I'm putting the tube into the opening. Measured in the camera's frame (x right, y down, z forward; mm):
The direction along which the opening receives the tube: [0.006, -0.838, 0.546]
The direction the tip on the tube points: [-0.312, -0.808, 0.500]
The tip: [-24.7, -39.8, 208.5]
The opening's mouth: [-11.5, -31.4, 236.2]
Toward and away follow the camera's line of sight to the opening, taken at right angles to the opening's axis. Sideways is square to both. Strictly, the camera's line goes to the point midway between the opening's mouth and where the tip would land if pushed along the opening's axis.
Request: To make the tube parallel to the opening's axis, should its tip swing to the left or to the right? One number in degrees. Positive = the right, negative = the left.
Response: +19

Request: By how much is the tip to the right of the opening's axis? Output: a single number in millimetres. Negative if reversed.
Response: -16.3

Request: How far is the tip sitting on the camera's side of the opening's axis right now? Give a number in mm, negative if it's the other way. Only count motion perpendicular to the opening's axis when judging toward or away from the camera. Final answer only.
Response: +26.1
